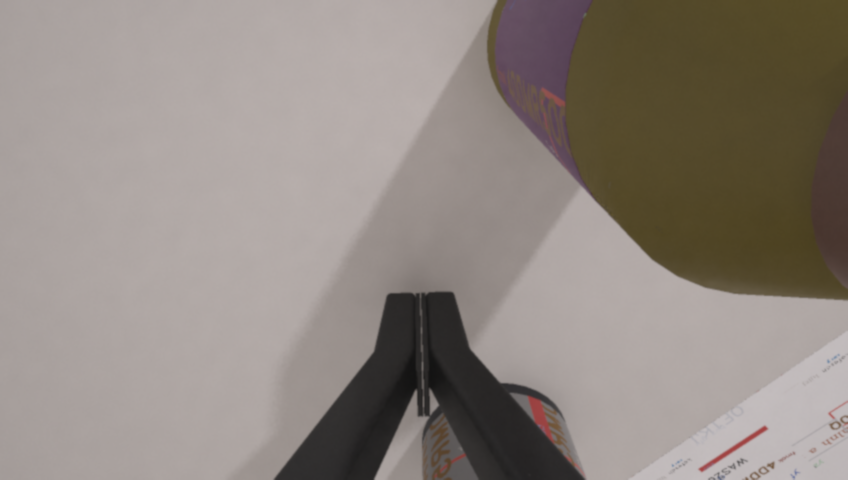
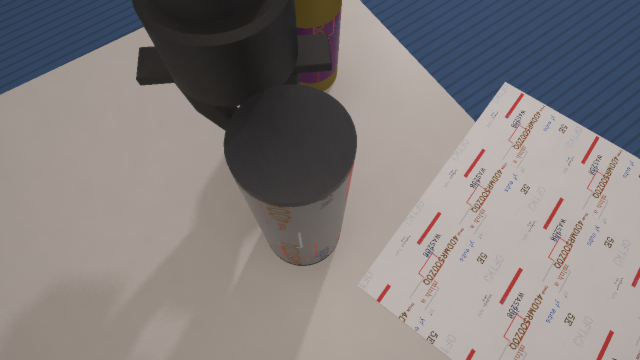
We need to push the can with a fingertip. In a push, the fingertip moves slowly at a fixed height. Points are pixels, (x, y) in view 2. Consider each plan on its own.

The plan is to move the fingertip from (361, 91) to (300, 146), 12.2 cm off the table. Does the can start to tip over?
Yes.

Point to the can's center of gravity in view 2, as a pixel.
(298, 196)

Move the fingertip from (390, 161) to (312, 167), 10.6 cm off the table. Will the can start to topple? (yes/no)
yes

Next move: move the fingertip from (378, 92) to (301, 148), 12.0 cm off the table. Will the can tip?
Yes.
